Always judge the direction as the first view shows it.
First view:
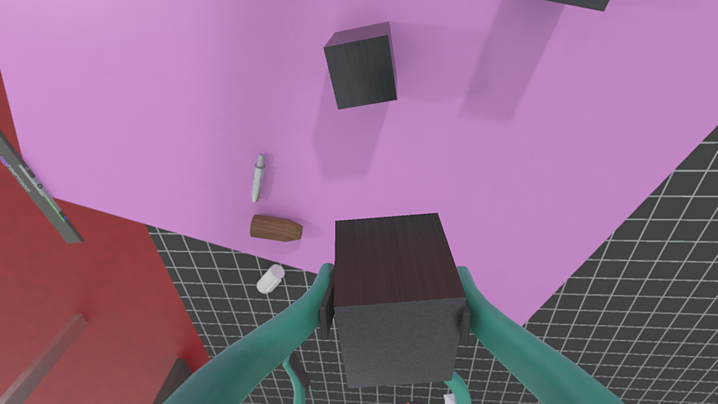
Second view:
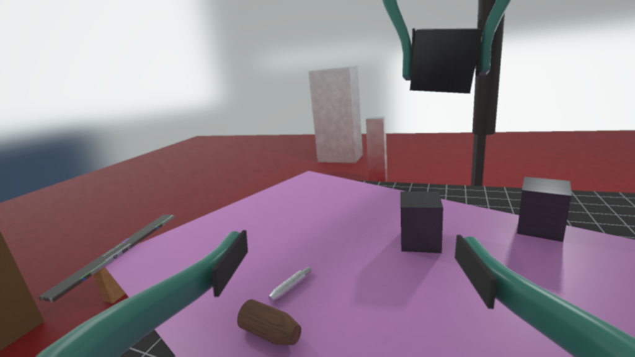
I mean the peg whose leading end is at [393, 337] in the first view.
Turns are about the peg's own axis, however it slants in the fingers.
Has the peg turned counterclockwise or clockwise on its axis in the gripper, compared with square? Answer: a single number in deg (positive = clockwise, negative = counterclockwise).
-7
